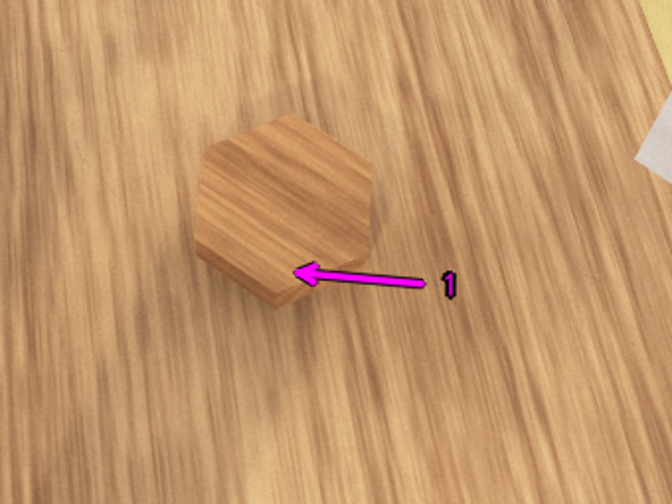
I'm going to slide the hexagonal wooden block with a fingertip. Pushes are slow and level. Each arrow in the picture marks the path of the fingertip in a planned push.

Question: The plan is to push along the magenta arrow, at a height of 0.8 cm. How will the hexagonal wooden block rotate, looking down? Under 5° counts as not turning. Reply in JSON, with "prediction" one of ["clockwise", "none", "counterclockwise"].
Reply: {"prediction": "clockwise"}
